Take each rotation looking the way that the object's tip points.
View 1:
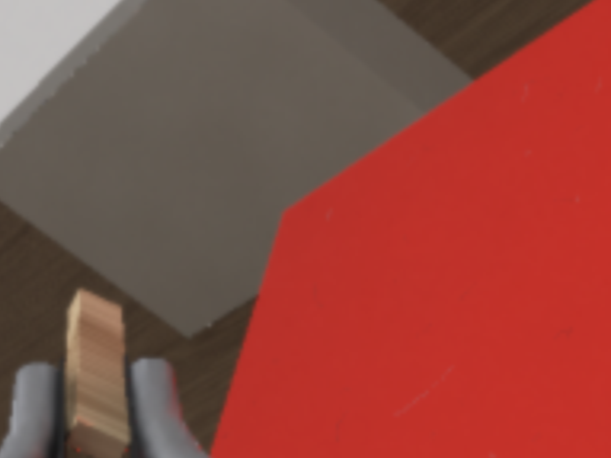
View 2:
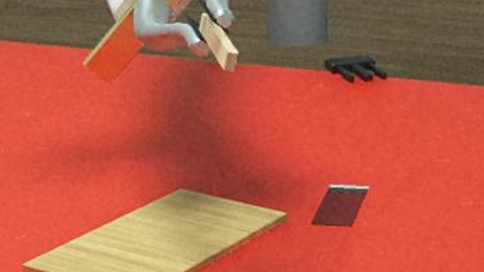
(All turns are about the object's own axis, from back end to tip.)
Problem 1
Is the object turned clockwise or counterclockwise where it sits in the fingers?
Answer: Clockwise
